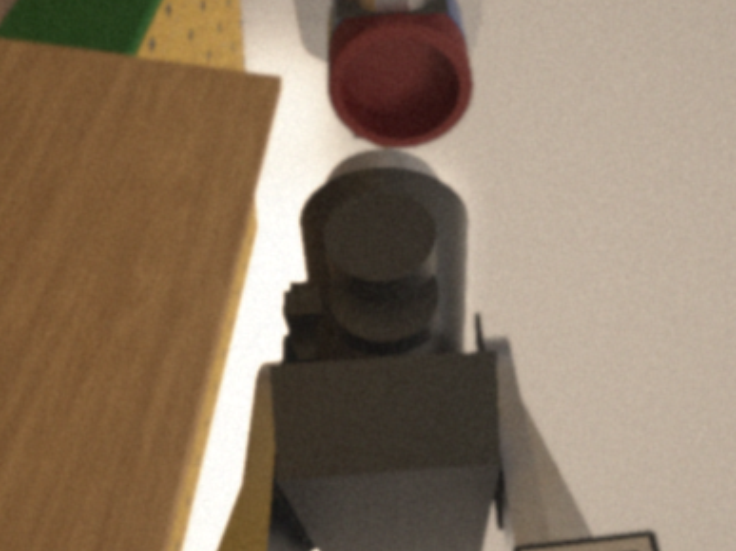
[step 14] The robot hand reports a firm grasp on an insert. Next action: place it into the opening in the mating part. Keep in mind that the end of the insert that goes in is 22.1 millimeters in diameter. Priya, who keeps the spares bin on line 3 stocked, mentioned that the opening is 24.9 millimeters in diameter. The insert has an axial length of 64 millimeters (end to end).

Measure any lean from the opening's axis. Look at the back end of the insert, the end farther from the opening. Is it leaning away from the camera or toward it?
Away
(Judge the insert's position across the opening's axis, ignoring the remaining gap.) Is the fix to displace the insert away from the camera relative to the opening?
No
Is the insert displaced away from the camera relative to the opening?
Yes
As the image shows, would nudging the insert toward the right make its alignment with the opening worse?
No
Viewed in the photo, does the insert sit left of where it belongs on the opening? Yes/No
Yes
